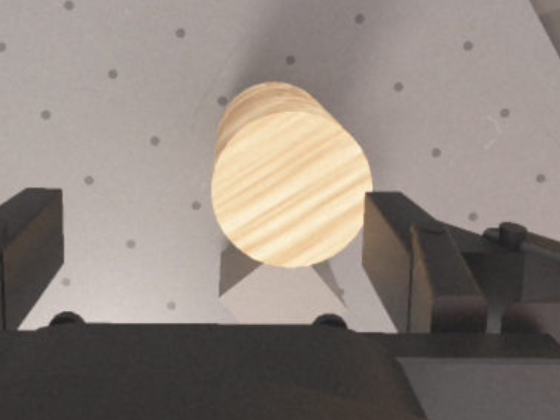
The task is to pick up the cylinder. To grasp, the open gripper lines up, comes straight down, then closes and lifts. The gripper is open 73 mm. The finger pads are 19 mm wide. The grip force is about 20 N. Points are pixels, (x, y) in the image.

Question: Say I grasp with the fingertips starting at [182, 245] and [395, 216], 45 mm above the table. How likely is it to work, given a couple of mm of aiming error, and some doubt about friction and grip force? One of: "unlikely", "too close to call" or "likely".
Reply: too close to call
